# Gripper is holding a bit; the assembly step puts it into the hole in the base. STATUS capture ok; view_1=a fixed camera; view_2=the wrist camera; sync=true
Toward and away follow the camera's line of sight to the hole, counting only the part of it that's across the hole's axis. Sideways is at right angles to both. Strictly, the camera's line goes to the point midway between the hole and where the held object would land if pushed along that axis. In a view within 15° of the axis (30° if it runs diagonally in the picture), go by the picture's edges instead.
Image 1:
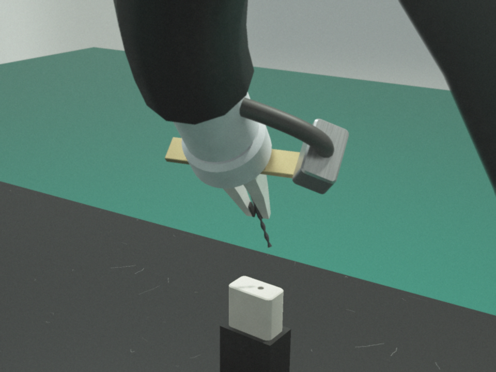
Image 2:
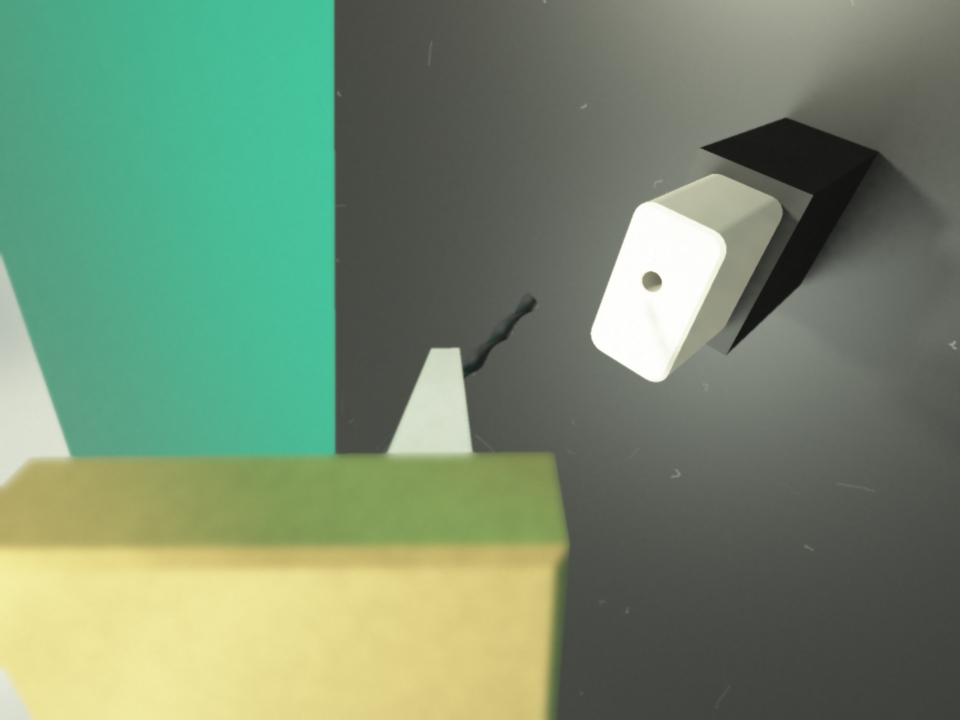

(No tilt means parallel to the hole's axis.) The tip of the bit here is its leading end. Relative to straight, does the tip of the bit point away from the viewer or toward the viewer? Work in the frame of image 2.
toward
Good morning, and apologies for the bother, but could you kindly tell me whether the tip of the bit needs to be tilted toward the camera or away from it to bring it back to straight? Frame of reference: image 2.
Away
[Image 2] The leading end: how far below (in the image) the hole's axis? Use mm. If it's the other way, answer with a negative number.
-11.2
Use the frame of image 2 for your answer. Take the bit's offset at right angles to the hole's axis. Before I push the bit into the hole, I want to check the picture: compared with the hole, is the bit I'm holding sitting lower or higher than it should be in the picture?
higher
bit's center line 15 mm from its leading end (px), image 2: [495, 338]
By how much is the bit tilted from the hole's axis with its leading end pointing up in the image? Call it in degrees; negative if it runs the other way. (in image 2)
15
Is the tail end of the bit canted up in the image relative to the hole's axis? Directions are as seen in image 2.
no
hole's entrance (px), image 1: [260, 287]
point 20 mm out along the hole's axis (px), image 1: [261, 268]
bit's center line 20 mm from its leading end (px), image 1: [263, 227]
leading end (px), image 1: [269, 246]
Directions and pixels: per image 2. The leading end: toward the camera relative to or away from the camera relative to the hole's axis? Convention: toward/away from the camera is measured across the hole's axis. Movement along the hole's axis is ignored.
away
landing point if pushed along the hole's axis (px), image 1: [269, 282]
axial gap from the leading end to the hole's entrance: 37.5 mm
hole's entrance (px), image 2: [651, 282]
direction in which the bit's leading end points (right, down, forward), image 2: [0.61, -0.65, 0.46]
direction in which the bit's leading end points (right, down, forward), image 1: [0.31, 0.93, 0.21]
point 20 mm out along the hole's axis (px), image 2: [614, 305]
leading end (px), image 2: [532, 299]
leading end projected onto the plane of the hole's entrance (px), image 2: [611, 258]
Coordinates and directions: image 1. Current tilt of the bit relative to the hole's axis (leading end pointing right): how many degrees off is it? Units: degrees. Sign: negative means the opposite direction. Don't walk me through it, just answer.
19
